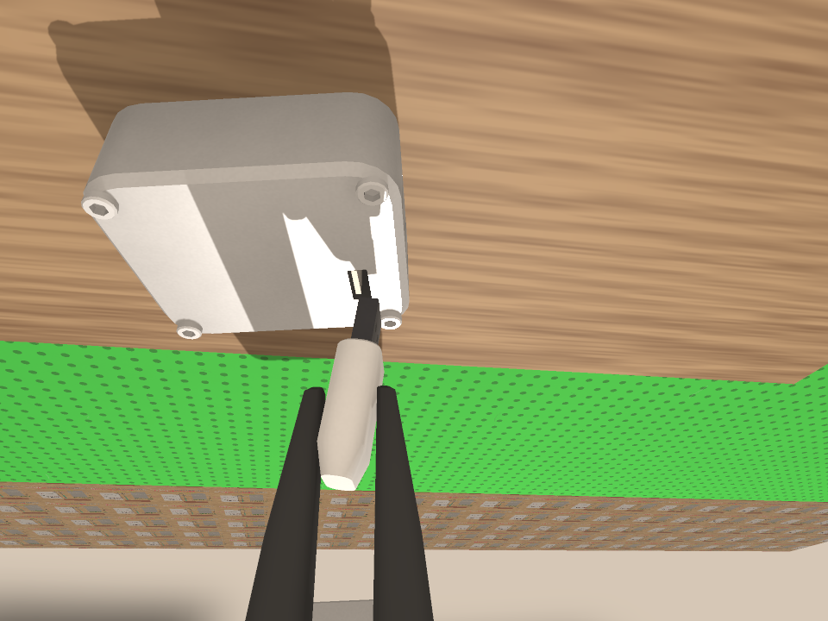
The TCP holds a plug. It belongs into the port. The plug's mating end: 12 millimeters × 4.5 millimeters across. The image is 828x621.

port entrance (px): [359, 285]
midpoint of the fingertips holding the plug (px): [351, 391]
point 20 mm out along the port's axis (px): [358, 356]
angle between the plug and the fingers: 8°
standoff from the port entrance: 9.4 mm
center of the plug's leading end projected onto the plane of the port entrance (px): [371, 278]
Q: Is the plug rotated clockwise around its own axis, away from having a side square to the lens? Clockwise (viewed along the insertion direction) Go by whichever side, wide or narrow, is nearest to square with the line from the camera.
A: no
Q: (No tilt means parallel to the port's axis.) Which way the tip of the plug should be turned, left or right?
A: It should be turned to the left.
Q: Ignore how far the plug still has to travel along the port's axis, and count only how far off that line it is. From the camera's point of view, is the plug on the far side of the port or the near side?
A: The near side
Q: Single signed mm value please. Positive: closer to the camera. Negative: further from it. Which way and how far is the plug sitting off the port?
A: 3.0
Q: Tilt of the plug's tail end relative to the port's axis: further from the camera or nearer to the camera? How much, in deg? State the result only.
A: 4° further
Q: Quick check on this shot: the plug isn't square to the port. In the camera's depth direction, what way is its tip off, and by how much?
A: Toward the camera, 4°
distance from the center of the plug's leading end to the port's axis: 4.0 mm
